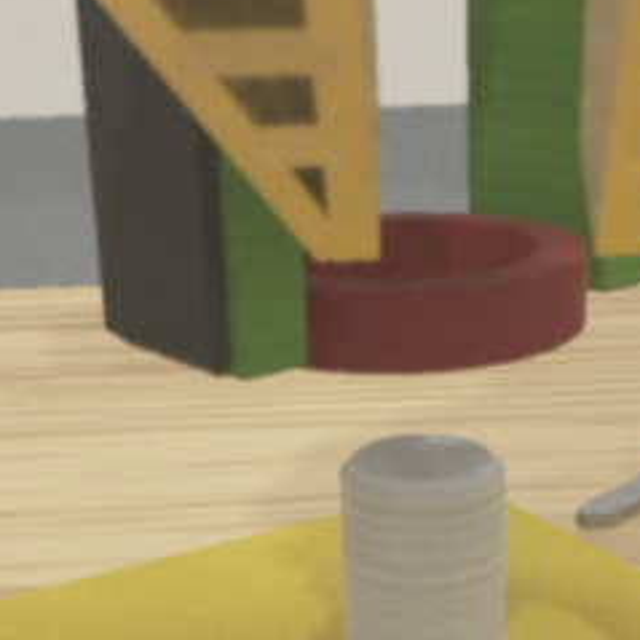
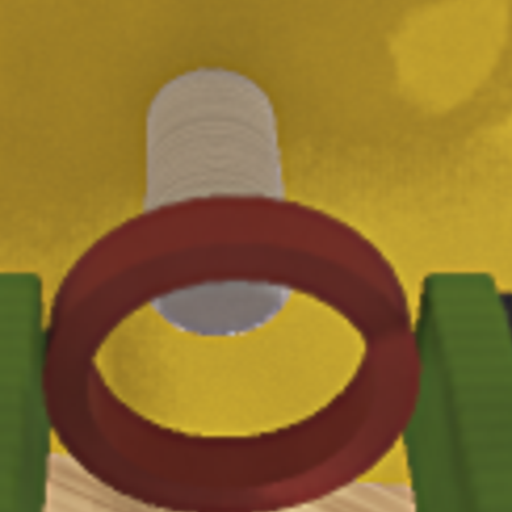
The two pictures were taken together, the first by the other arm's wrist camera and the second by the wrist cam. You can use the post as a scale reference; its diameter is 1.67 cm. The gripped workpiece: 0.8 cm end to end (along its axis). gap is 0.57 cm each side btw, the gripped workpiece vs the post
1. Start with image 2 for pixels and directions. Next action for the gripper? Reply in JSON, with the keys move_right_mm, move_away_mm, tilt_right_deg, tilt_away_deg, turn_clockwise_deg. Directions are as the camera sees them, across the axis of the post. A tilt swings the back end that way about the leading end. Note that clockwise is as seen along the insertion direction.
{"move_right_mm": -0.8, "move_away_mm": 3.8, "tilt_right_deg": 0, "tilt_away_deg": 0, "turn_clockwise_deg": 0}
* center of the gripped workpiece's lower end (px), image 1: (398, 322)
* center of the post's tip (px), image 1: (422, 455)
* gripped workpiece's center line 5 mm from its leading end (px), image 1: (397, 272)
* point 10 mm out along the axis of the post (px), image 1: (420, 359)
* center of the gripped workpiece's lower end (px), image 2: (229, 341)
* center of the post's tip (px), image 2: (219, 289)
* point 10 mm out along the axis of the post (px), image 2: (222, 349)
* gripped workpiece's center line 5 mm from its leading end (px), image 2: (231, 375)
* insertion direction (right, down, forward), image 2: [0.00, -0.67, 0.74]
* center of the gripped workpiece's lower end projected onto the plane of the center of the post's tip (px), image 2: (225, 261)
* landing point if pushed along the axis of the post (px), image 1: (401, 445)
